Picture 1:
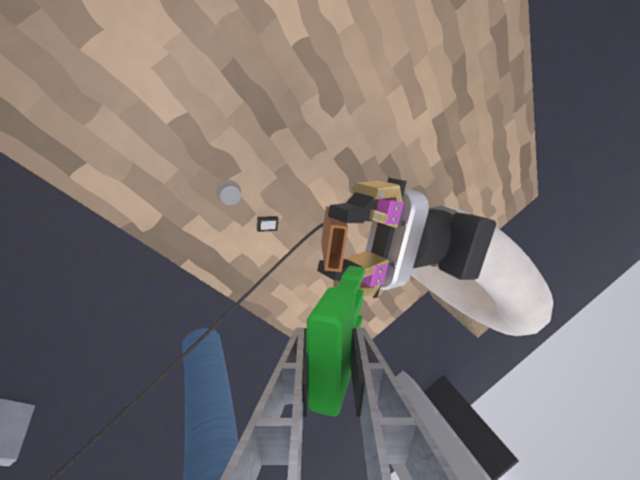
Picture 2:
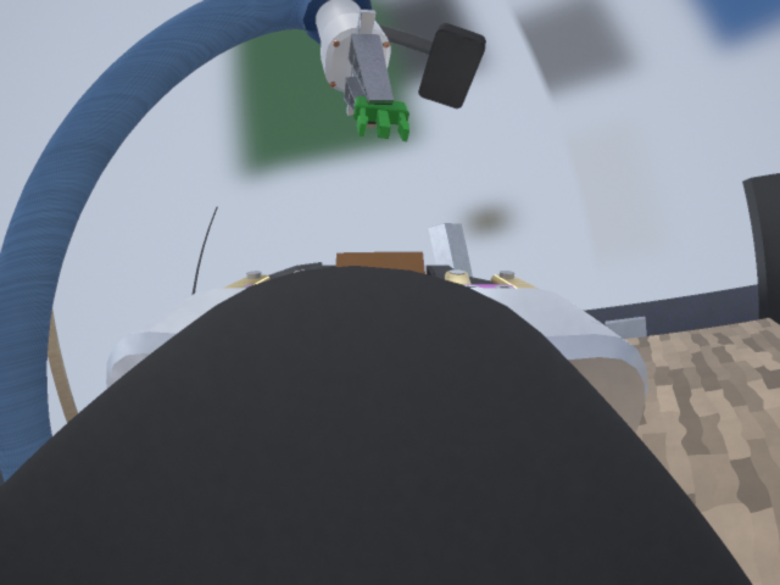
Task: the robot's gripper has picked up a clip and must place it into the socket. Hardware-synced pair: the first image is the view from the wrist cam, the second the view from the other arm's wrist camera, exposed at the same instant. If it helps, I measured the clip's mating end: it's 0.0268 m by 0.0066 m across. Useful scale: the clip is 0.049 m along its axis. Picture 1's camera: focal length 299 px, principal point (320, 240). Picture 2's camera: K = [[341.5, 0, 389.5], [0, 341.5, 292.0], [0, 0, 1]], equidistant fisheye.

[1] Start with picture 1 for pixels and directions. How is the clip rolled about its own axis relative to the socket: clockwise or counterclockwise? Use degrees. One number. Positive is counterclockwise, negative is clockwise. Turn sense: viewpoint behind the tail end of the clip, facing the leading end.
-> 7.3
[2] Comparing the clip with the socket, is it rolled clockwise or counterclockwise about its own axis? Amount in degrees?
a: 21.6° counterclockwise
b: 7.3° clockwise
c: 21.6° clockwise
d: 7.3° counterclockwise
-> d
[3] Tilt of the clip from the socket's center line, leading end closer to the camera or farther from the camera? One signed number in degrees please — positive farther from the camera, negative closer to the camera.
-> 8.1
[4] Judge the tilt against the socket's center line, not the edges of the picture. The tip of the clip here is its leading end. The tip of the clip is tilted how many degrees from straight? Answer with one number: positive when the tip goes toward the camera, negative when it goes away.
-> -8.1°
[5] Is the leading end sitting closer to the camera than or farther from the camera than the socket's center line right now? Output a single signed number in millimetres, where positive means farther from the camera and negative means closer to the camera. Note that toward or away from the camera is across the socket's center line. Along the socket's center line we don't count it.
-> -3.6
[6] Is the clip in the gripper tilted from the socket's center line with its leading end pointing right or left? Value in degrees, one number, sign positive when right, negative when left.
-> 17.7
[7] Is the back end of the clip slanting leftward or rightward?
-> It slants leftward.
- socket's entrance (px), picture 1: (336, 248)
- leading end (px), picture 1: (356, 294)
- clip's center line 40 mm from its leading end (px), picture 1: (331, 350)
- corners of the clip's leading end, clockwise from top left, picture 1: (349, 265), (365, 267), (362, 321), (347, 318)
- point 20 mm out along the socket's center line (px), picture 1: (339, 260)
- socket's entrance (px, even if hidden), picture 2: (379, 259)
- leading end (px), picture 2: (384, 132)
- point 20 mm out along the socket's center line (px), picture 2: (377, 215)
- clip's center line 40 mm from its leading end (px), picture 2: (380, 109)
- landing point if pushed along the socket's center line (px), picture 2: (391, 257)
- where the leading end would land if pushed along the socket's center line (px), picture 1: (339, 242)
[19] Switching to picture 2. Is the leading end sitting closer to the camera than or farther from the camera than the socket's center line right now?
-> closer
